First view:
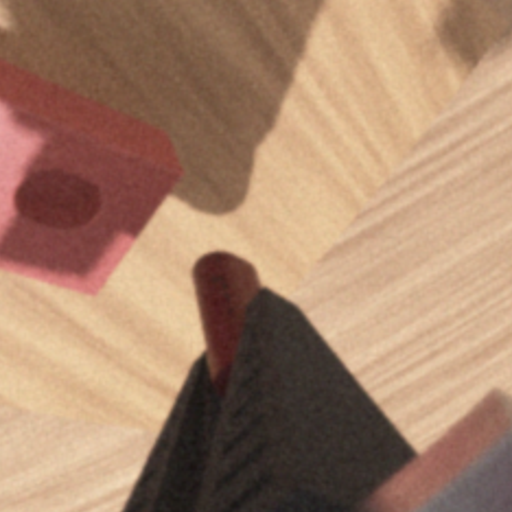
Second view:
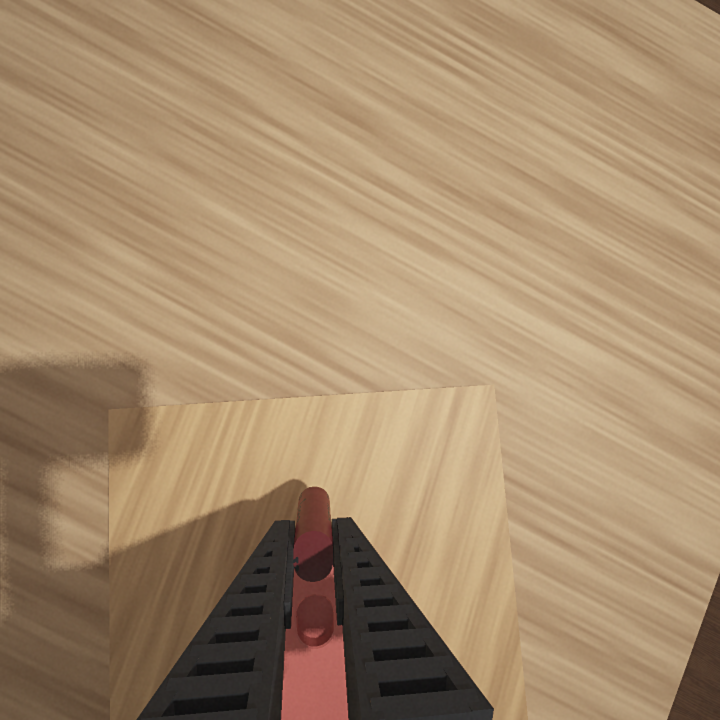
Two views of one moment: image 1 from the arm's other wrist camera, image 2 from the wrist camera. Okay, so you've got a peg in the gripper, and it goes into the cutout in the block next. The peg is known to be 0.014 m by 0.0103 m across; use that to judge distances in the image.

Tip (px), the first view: x=225, y=274
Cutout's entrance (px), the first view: x=58, y=202
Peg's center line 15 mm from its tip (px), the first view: x=237, y=325
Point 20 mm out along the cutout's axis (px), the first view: x=76, y=283
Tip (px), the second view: x=314, y=506
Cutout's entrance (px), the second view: x=315, y=621
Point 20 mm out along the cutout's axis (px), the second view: x=315, y=655
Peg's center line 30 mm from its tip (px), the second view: x=313, y=556
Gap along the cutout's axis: 4 mm
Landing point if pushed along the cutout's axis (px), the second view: x=314, y=504
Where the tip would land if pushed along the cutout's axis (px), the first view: x=219, y=262
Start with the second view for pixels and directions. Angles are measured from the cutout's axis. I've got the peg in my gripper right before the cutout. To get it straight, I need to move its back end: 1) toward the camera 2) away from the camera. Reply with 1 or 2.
1
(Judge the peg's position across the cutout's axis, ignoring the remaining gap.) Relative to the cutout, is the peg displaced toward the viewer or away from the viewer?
Toward the viewer
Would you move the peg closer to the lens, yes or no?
No
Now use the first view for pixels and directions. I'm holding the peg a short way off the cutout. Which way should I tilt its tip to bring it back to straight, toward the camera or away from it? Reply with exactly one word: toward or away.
toward
